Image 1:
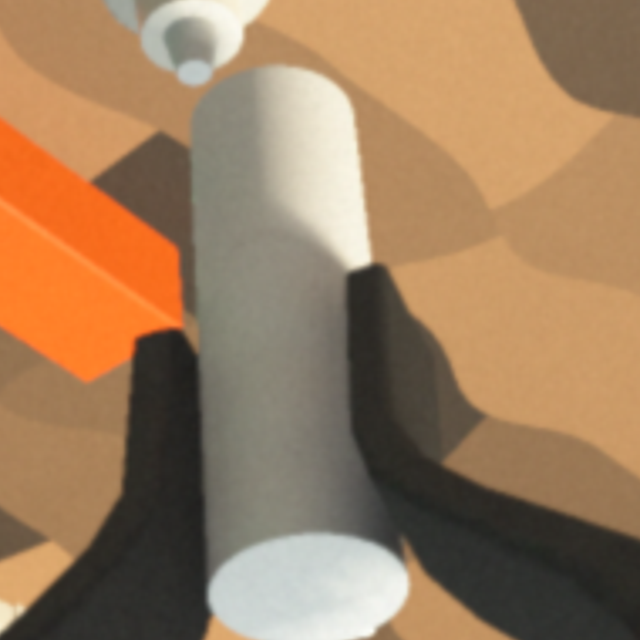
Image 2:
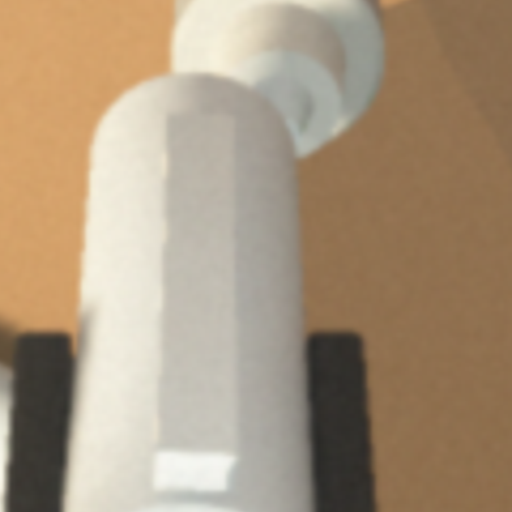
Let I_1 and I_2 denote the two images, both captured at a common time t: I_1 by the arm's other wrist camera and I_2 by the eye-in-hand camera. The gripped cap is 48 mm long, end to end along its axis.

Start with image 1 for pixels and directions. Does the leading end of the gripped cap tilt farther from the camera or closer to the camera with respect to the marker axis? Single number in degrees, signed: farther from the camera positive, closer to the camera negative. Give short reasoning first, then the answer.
If it were straight, the gripped cap would be seen about 46° from end-on
It's seen about 44° from end-on
Its tail end leans 46 - 44 = 2° closer to the camera, so its leading end points farther from the camera
Answer: 2

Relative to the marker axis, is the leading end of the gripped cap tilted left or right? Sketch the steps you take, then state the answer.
Leading end at [271, 123]
30 mm back along its center line: [292, 391]
If it were straight, that would be at [303, 395]
The difference has a component of 10.1 px left
At about 12.75 px/mm, that's 10.1 / 12.75 = 0.8 mm
Its tail end leans asin(0.8 / 30) = 2° that way, so its leading end points right
Answer: Right
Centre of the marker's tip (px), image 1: [194, 73]
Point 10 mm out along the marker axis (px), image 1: [201, 152]
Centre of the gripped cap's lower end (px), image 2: [194, 159]
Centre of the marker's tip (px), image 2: [278, 136]
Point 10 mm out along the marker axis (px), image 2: [279, 204]
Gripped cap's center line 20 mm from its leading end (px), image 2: [191, 318]
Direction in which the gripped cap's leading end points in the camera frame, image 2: [0.01, -0.52, 0.85]
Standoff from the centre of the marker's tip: 7.4 mm
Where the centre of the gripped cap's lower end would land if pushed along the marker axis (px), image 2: [196, 110]
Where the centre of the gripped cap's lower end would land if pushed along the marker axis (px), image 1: [264, 65]
